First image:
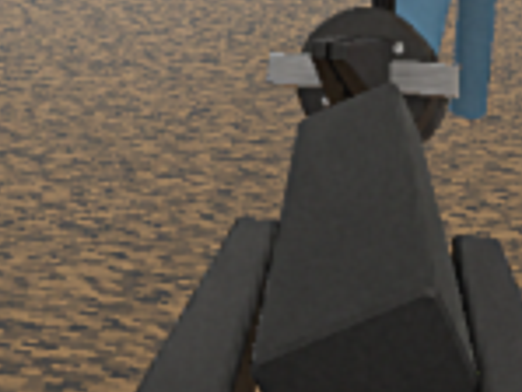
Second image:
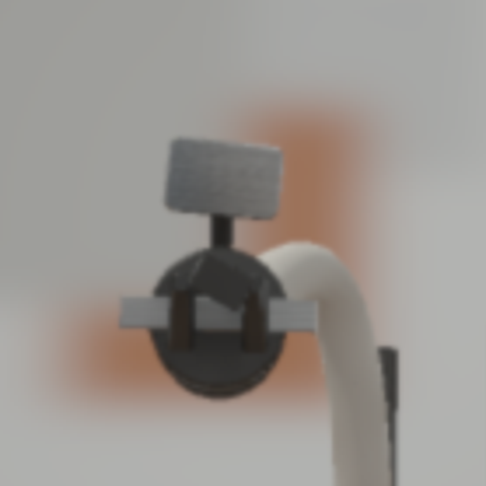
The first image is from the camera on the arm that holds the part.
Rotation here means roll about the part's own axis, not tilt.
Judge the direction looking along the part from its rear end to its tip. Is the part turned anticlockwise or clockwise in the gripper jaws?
anticlockwise

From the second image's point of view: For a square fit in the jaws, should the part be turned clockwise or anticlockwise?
anticlockwise

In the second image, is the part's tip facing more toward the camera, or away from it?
toward

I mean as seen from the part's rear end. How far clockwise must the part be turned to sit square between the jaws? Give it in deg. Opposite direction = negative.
+27

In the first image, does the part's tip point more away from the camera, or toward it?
away
